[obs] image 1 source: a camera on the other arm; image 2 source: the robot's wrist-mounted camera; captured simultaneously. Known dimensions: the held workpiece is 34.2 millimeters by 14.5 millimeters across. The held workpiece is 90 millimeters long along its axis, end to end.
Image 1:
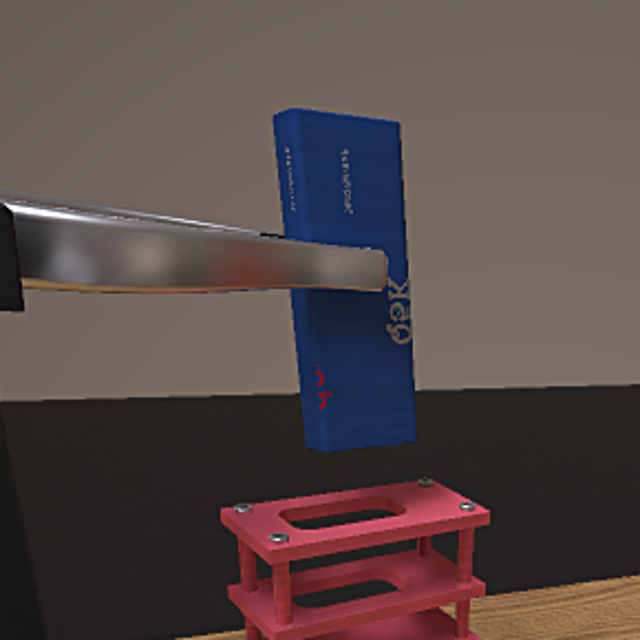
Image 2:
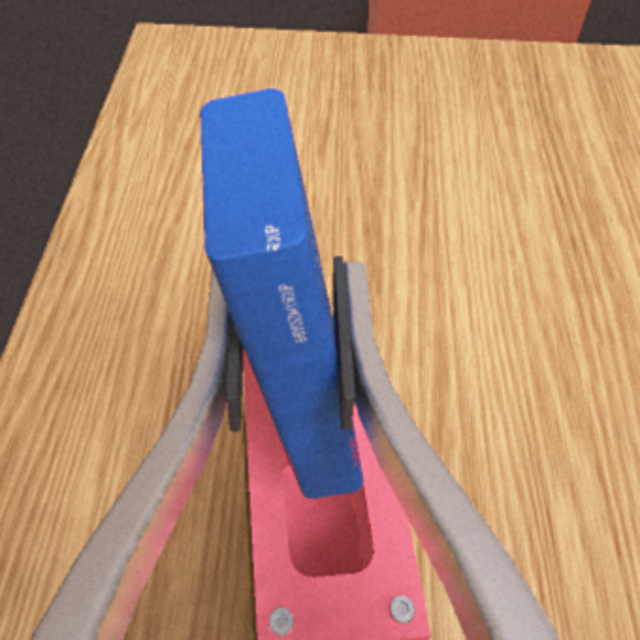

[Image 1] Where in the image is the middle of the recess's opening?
(344, 512)

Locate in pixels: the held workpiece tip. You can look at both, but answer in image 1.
(363, 445)

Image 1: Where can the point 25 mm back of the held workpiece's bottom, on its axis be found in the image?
(356, 362)

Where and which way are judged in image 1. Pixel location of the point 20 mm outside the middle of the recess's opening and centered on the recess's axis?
(343, 451)

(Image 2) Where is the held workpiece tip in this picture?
(323, 423)

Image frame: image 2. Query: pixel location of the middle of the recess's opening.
(323, 487)

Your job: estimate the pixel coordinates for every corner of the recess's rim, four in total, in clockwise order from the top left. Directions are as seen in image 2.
(277, 415), (351, 409), (378, 571), (291, 579)

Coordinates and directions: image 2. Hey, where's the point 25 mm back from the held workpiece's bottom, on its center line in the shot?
(308, 371)

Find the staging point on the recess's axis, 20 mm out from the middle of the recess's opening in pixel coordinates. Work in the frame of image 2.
(326, 454)

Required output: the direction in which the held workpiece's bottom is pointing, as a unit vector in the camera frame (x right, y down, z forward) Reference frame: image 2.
[0.17, 0.69, 0.70]

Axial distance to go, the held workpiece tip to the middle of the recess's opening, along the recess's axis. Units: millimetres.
21.3 mm

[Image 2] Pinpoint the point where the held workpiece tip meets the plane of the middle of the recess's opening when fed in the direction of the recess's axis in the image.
(320, 460)

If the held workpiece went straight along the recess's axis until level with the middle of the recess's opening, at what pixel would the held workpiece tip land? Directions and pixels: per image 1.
(363, 509)

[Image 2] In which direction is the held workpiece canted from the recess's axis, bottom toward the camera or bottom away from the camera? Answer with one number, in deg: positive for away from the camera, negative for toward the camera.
1

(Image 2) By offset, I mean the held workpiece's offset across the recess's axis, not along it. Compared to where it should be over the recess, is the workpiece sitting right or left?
left

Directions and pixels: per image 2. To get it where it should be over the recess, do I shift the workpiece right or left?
right

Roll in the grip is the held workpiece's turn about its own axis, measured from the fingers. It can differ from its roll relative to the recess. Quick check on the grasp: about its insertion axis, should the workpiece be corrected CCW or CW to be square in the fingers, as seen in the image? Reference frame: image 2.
CW

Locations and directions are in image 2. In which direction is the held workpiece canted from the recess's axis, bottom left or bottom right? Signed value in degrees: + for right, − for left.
9

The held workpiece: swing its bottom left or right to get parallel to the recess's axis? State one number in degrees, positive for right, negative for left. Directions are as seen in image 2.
-9

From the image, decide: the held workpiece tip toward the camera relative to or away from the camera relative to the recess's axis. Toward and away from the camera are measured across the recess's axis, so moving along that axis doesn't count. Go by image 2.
away

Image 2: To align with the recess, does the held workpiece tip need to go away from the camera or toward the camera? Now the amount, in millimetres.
toward, 6.8 mm

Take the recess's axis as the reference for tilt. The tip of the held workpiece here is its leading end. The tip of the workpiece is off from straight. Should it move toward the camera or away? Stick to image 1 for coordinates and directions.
away

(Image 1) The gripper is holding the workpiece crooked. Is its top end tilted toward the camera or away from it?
away
